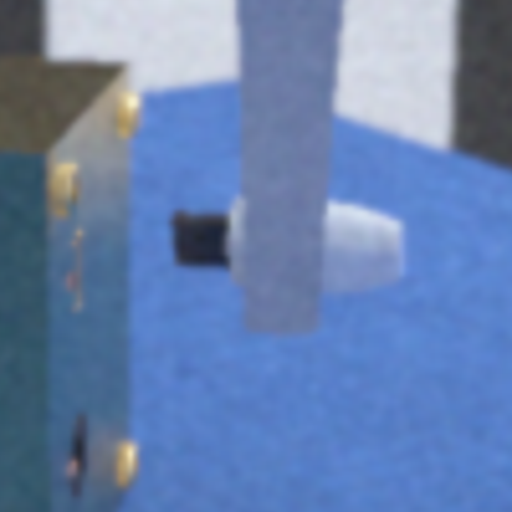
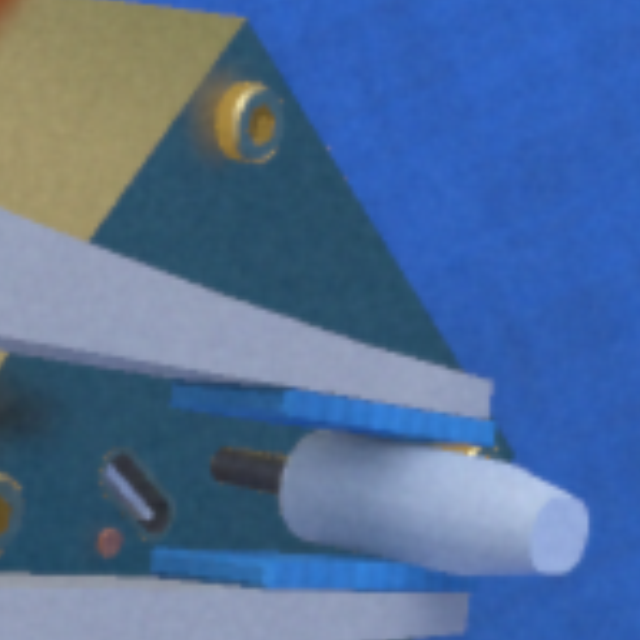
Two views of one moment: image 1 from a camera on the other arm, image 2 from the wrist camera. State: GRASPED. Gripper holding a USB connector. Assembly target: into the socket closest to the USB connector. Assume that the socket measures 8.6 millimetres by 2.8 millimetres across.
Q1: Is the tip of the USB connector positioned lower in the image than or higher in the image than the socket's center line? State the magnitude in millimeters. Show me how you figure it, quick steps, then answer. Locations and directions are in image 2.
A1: Tip at (246, 466), socket at (138, 494)
Gap along the axis ≈ 10.6 mm
Pushed straight in, it lands at (127, 440)
Its miss has a component of 50.5 px up in the image
Scale that way ≈ 13.76 px/mm
Offset = 50.5 / 13.76 = 3.7 mm
So: Higher, 3.7 mm
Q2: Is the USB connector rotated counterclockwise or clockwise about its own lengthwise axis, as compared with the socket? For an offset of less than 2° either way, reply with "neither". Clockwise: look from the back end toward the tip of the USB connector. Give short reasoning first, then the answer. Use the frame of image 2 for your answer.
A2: Across its tip, its midline runs from (243, 484) to (250, 449)
Matched to the socket, that would run from (237, 481) to (255, 452)
So it's rolled about 31° counterclockwise
So: Counterclockwise
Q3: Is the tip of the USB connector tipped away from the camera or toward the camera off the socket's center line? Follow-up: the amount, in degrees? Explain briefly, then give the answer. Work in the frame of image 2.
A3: If it were straight, the USB connector would be seen about 53° from end-on
It's seen about 53° from end-on
Its back end leans 53 - 53 = 0°
So: 0°
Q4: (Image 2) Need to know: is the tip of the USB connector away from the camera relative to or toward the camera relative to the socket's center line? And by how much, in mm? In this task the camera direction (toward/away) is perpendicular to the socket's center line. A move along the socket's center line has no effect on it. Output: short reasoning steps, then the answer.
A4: Image 2: tip at (246, 466), socket at (138, 494)
Image 1: tip at (173, 238), socket at (78, 271)
Let g be the gap along the axis, d the offset away from image 2's camera, and s the offset downward in image 2
s ≈ -3.7 mm
In image 2 it looks 6.5 mm out along the axis: 0.77 g + 0.64 d + 0.01 s = 6.5
In image 1 it looks -4.4 mm across the axis (down is positive): 0.72 d + 0.69 s = -4.4
Solving: g = 10.6 mm, d = -2.6 mm
So: Toward, 2.6 mm
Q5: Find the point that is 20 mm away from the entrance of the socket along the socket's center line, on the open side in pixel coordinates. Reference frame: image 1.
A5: (251, 282)
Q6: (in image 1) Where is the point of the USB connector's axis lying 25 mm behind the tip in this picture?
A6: (392, 252)
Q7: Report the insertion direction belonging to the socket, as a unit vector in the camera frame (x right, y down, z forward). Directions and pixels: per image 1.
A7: [-0.98, -0.07, 0.18]
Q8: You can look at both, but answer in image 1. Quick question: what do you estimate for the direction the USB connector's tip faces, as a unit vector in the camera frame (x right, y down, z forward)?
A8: [-0.98, -0.07, 0.18]
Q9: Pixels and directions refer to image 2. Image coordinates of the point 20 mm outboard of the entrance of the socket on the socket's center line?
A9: (363, 546)
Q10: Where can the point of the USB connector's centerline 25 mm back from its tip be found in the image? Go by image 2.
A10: (548, 532)
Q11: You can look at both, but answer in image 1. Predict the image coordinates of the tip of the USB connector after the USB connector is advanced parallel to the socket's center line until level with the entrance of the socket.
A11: (82, 233)
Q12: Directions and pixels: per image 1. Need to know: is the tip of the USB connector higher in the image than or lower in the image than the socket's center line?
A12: Higher
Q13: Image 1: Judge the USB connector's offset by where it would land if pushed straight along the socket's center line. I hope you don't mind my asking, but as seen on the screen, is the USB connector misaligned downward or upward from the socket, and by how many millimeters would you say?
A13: Upward, 4.4 mm
